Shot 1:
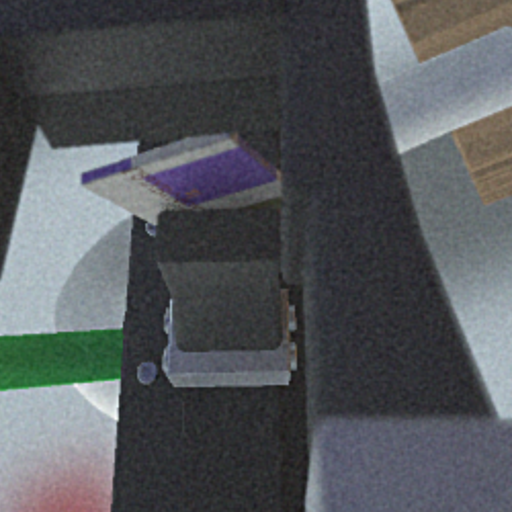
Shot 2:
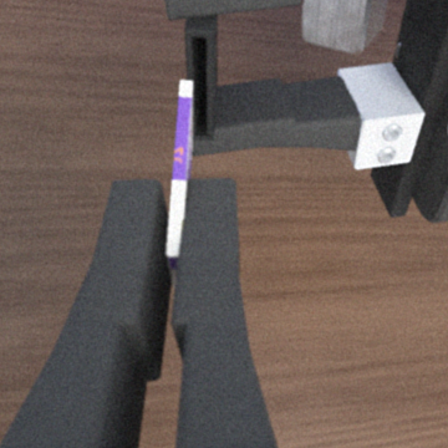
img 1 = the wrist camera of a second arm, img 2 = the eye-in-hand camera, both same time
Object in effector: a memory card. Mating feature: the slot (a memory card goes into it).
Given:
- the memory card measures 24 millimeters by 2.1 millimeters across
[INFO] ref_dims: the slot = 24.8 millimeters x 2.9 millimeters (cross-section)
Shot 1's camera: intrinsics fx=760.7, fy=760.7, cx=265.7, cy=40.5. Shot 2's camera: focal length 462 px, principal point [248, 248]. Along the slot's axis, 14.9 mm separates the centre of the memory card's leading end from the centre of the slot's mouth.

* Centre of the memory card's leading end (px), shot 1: [152, 155]
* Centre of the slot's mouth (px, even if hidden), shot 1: [166, 119]
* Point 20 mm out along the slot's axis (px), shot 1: [180, 178]
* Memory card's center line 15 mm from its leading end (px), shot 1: [197, 186]
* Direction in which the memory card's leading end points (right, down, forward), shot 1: [-0.36, -0.45, -0.82]
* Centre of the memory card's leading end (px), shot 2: [187, 118]
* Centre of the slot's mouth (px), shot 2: [200, 91]
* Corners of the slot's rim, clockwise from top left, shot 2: [192, 37], [206, 38], [207, 136], [195, 136]
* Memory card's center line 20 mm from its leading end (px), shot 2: [180, 211]
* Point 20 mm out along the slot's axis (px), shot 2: [194, 149]
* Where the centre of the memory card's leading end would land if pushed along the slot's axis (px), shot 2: [192, 77]
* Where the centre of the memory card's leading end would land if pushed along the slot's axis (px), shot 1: [137, 109]

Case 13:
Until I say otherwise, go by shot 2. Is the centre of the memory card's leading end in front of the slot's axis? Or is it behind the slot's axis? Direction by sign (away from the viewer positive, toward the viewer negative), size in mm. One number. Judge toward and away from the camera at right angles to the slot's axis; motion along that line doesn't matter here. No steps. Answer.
-3

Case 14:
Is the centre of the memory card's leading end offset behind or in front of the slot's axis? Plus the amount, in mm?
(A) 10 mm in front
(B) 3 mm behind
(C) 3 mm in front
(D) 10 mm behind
C

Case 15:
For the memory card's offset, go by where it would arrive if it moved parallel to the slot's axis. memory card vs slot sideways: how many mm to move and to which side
2 mm, right

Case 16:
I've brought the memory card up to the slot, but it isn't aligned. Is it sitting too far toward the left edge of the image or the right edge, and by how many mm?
The left edge, 2 mm

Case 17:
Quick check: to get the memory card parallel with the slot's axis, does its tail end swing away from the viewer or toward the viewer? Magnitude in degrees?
21 degrees toward

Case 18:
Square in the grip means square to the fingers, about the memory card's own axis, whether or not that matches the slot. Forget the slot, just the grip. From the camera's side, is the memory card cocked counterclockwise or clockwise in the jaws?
clockwise

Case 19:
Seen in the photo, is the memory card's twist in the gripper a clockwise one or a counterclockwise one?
It's a clockwise twist.

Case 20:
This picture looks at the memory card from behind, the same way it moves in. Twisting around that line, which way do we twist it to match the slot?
Counterclockwise.

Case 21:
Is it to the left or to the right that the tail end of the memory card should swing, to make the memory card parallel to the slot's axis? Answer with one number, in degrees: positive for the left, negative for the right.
2

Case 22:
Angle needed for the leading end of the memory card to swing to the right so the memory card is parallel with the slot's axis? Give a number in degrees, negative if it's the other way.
2

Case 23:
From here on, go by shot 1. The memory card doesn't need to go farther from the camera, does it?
No, it doesn't.

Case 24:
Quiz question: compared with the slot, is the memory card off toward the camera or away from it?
Away from it

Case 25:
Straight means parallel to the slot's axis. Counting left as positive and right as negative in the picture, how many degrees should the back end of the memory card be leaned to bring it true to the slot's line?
21°

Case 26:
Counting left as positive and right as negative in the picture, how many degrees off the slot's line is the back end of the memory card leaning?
-21°
